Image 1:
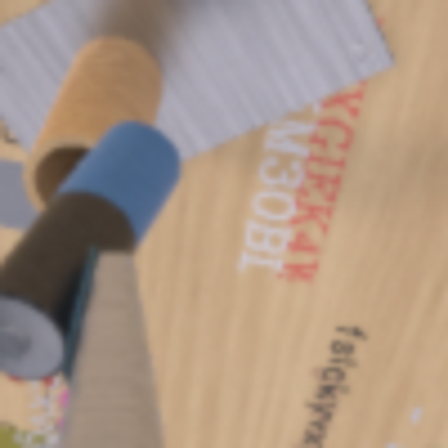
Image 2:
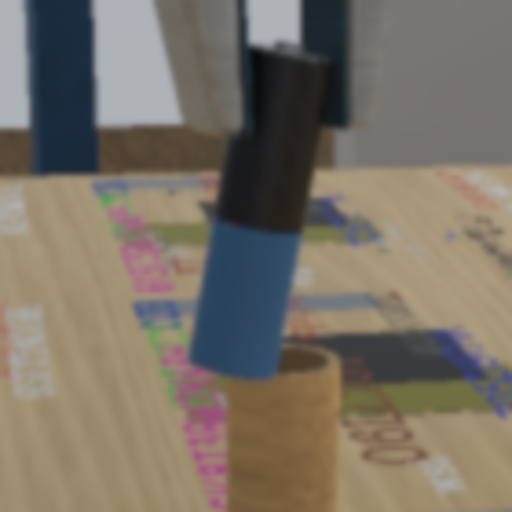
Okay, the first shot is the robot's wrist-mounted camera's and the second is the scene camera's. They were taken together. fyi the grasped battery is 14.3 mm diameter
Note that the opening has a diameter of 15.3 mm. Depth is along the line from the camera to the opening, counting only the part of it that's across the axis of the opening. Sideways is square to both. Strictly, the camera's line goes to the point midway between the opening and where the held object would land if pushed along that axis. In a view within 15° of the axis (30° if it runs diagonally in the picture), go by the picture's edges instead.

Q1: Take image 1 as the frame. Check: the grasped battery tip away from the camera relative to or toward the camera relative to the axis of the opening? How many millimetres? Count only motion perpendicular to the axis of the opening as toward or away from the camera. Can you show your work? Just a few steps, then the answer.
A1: Image 1: tip at x=141, y=159, opening at x=80, y=186
Image 2: tip at x=231, y=368, opening at x=282, y=360
Let g be the gap along the axis, d the offset away from image 1's camera, and s the offset to the right in image 1
s ≈ 8.2 mm
In image 1 it looks -7.8 mm out along the axis: 0.52 g + 0.85 d - 0.04 s = -7.8
In image 2 it looks -1.4 mm out along the axis: 0.96 g + 0.29 d = -1.4
Solving: g = 1.5 mm, d = -9.7 mm
Answer: Toward, 9.7 mm
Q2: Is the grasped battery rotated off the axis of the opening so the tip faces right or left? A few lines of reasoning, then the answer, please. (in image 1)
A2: Tip at x=141, y=159
50 mm back along its center line: x=14, y=339
If it were straight, that would be at x=91, y=344
The difference has a component of 75.0 px left
At about 8.22 px/mm, that's 75.0 / 8.22 = 9.1 mm
Its back end leans asin(9.1 / 50) = 10° that way, so its tip points right
Answer: Right
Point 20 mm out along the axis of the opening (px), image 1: x=57, y=249
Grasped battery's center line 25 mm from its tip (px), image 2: x=259, y=214
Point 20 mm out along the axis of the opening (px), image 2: x=283, y=240
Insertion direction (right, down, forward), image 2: [-0.01, 0.94, 0.35]
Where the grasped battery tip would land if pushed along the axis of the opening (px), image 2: x=231, y=377
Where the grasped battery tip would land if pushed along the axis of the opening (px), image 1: x=142, y=155
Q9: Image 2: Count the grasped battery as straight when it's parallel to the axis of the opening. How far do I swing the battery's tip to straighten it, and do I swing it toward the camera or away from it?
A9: 4°, away from the camera
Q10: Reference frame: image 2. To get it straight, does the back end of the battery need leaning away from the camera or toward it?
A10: Toward the camera
